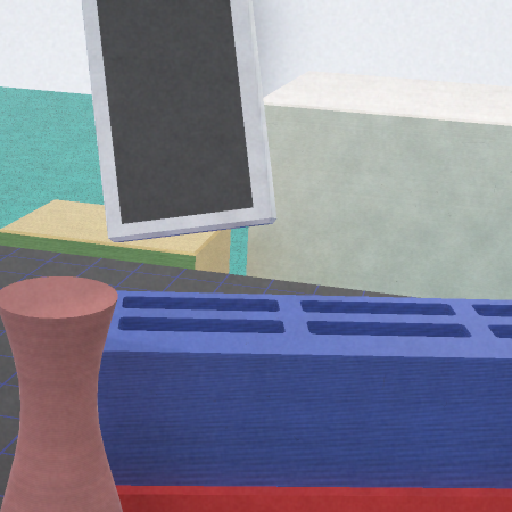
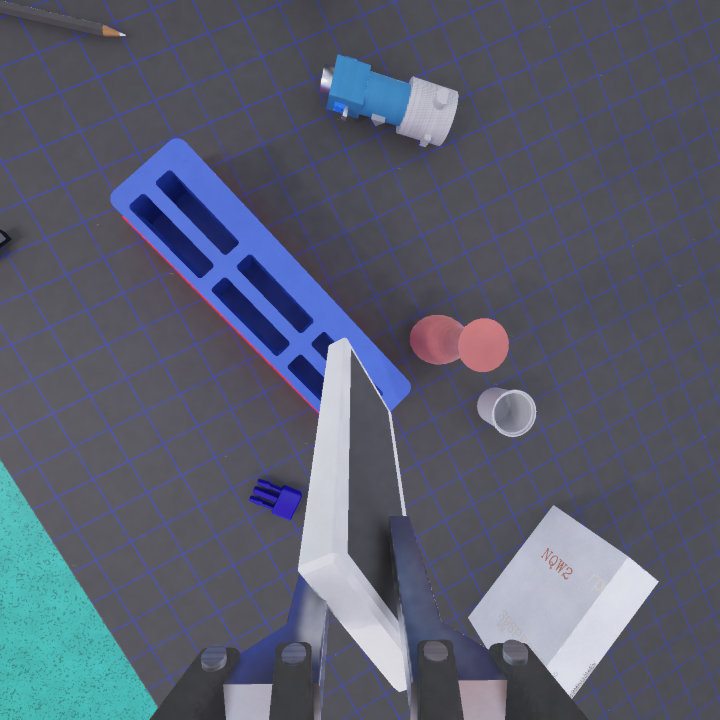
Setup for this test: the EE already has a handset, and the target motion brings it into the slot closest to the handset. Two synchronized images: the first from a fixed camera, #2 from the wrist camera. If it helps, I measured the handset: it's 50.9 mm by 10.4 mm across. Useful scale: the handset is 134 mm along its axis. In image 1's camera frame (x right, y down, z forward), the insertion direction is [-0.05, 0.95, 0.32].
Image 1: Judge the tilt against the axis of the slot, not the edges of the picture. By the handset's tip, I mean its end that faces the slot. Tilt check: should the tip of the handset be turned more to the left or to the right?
left

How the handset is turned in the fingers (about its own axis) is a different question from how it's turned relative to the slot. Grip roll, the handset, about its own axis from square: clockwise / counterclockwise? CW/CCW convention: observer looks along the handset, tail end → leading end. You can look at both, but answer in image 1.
counterclockwise

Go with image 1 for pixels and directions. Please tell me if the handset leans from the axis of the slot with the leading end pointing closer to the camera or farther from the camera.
closer

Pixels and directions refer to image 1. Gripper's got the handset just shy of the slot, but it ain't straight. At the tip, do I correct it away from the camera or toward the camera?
Away

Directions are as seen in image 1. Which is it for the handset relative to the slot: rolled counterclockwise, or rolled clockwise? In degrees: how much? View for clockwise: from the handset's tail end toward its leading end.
clockwise, 13.4 degrees
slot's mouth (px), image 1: (202, 325)
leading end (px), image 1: (192, 233)
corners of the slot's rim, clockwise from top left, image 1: (119, 316), (282, 320), (285, 333), (117, 330)
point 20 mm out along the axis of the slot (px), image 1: (204, 264)
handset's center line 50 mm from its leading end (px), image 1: (174, 68)
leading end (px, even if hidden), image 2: (360, 380)
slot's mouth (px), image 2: (347, 369)
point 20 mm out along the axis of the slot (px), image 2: (352, 373)
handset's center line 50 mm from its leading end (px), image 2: (362, 435)
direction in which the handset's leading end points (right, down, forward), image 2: [-0.01, -0.39, 0.92]
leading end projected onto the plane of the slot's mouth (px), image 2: (352, 373)
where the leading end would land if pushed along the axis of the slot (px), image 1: (190, 325)

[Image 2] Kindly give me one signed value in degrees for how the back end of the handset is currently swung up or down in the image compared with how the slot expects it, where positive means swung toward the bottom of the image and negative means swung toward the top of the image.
+19.0°

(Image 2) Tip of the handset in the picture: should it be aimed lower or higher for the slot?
lower
